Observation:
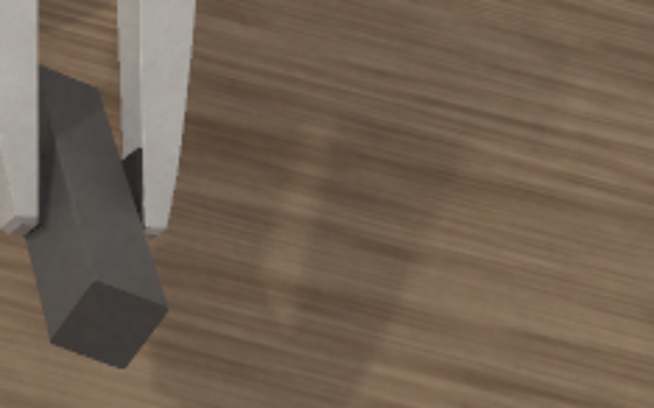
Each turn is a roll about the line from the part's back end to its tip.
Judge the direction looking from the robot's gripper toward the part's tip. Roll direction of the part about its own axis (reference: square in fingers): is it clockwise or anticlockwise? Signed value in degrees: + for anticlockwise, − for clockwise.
17
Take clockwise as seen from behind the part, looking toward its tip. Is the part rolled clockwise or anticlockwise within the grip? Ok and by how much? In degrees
17° anticlockwise
